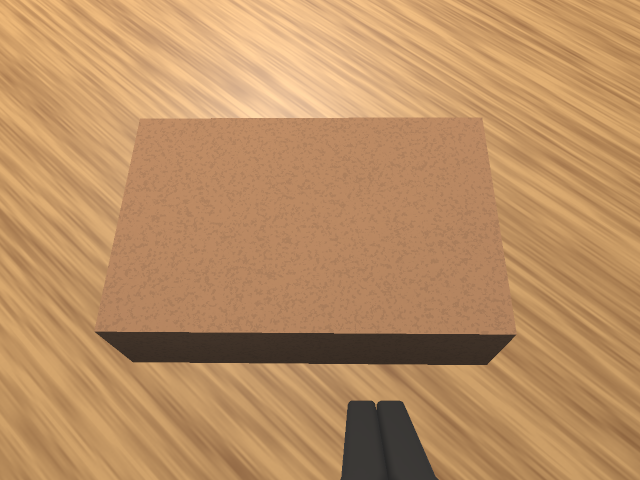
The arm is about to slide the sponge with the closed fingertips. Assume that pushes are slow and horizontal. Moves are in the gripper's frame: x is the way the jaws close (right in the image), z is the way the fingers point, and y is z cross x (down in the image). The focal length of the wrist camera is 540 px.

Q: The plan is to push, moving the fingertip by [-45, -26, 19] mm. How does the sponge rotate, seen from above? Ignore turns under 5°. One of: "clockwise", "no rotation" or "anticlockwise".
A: clockwise
